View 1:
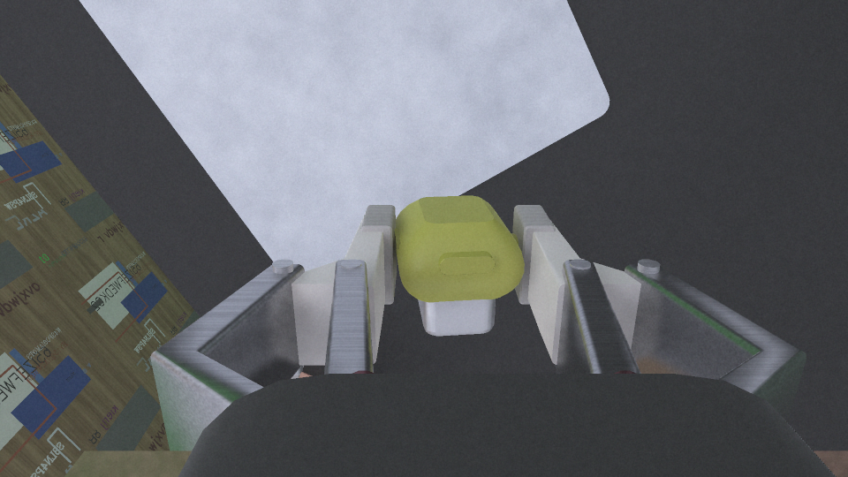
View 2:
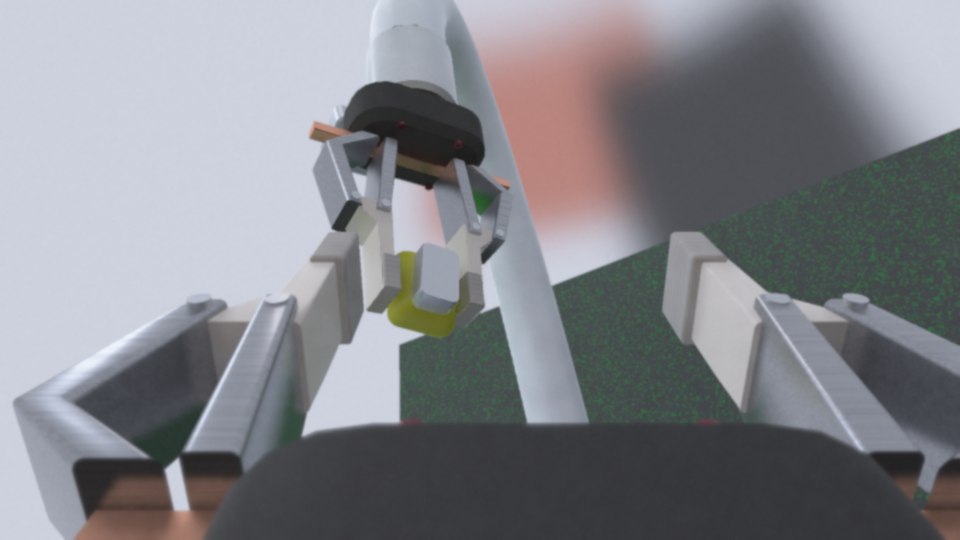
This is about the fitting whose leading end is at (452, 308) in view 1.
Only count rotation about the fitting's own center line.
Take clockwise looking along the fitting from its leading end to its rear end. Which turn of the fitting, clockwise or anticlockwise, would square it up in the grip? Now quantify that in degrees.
6° anticlockwise
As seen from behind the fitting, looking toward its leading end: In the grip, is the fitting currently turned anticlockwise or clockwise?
anticlockwise
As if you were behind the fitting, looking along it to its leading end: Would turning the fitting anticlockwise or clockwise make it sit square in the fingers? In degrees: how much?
6° clockwise
